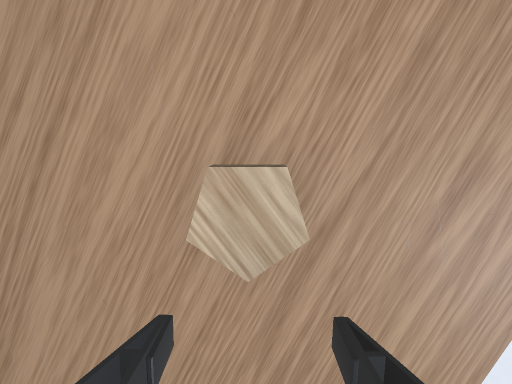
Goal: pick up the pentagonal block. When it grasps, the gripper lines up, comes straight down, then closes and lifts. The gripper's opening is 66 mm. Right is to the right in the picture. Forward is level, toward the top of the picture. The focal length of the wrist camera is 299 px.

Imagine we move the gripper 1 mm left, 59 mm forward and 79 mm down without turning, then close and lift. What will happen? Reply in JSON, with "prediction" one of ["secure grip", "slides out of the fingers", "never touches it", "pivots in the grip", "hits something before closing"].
{"prediction": "secure grip"}

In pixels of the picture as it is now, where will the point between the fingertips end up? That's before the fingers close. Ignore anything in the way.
(252, 171)
